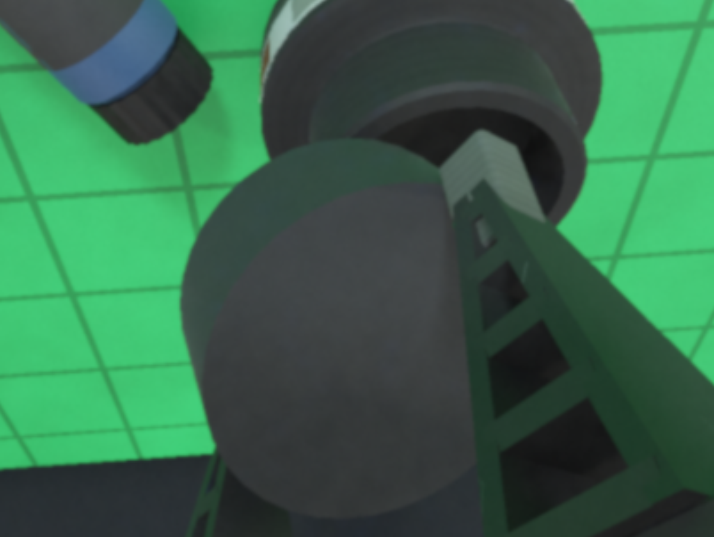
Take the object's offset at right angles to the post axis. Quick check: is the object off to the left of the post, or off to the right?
It's off to the left.

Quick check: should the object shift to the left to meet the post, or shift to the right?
It should shift to the right.

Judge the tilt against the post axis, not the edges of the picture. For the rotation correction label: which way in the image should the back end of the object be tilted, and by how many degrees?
Left, 19°

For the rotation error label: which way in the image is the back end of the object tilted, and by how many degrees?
Right, 19°

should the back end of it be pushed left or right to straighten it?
left

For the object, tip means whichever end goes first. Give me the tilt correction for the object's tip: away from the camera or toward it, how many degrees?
Toward the camera, 22°

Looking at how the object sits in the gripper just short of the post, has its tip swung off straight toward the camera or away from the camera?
Its tip has swung 22° away from the camera.

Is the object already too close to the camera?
No

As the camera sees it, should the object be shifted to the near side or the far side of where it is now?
the near side

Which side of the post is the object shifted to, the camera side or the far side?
The far side, 4.8 mm.
